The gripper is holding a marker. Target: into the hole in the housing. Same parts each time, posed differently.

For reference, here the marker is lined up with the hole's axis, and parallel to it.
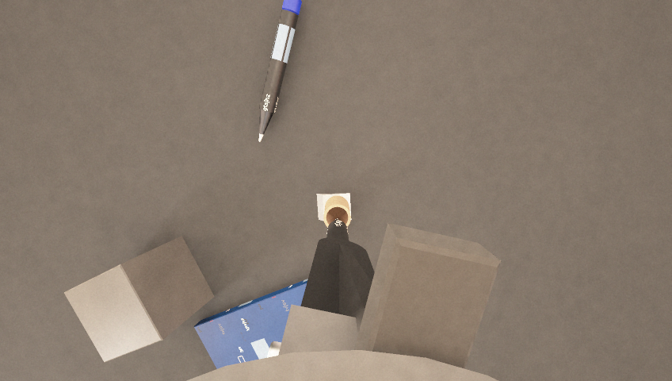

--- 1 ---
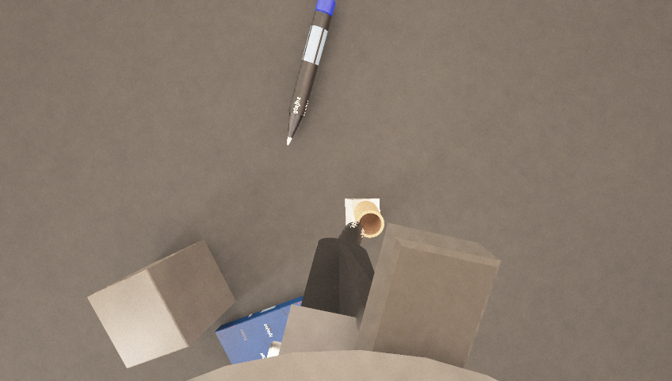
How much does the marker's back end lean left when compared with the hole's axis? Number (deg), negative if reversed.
10
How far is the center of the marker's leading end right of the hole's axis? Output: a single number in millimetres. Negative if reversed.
-6
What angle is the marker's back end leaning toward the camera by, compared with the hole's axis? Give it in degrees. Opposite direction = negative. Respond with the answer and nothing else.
5
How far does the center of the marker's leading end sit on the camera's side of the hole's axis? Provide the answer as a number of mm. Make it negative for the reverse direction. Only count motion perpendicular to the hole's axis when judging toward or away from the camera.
4
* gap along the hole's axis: 0 mm
